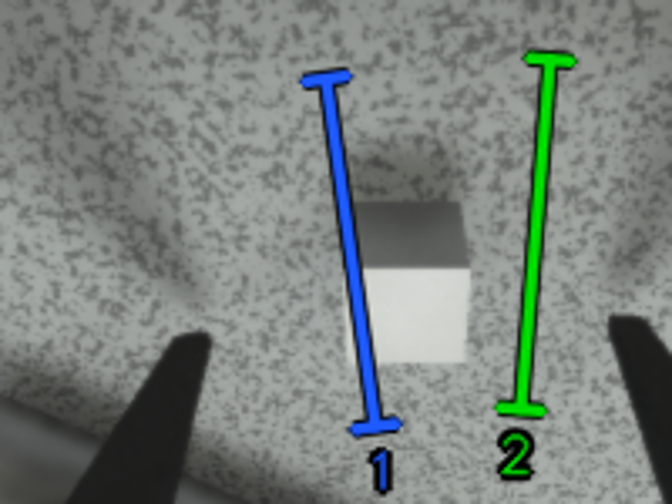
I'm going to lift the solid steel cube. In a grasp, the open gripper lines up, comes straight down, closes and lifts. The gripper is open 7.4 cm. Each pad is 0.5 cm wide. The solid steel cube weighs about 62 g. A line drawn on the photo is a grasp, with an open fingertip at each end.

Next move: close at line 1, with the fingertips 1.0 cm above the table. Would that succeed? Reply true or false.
true
